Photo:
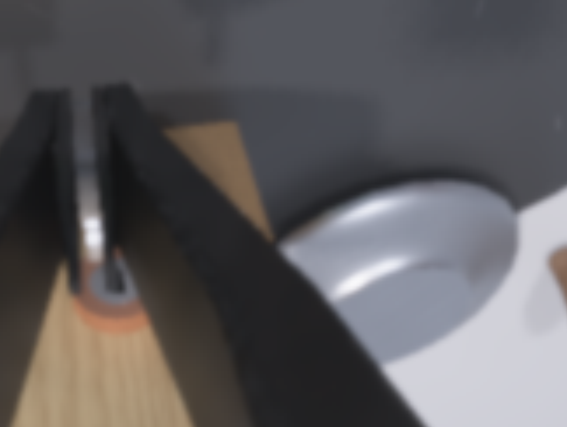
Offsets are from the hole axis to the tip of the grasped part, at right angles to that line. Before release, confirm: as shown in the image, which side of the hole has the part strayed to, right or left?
Left
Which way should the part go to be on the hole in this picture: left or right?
right
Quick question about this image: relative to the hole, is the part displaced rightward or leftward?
It's displaced leftward.
